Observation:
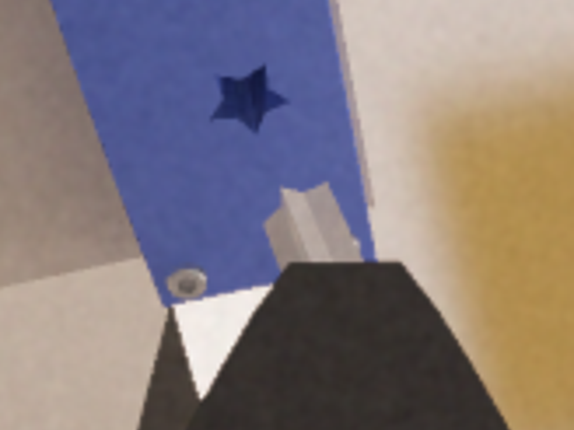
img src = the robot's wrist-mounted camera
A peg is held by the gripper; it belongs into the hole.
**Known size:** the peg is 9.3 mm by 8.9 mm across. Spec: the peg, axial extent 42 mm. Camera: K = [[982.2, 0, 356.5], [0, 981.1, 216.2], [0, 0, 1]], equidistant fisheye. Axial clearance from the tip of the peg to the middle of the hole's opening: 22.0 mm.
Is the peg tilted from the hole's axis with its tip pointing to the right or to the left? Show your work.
Tip at x=299, y=207
10 mm back along its center line: x=323, y=263
If it were straight, that would be at x=309, y=260
The difference has a component of 13.8 px to the right
At about 8.74 px/mm, that's 13.8 / 8.74 = 1.6 mm
Its back end leans asin(1.6 / 10) = 9° that way, so its tip points to the left
Answer: left
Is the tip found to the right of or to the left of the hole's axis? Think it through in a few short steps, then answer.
Tip at x=299, y=207, hole at x=247, y=99
Gap along the axis ≈ 22.0 mm
Pushed straight in, it lands at x=283, y=112
Its miss has a component of 33.9 px to the right
Scale that way ≈ 7.19 px/mm
Offset = 33.9 / 7.19 = 4.7 mm
Answer: right
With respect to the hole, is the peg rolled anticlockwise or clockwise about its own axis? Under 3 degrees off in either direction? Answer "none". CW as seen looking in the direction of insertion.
clockwise
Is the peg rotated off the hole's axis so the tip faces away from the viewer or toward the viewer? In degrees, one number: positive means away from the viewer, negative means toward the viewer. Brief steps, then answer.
If it were straight, the peg would be seen about 38° from end-on
It's seen about 44° from end-on
Its back end leans 44 - 38 = 6° away from the viewer, so its tip points toward the viewer
Answer: -6
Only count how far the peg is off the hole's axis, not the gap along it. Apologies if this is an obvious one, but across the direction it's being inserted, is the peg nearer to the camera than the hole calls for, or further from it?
further
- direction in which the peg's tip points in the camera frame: [-0.31, -0.65, 0.69]
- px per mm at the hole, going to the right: 7.2
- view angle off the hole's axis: 31 degrees
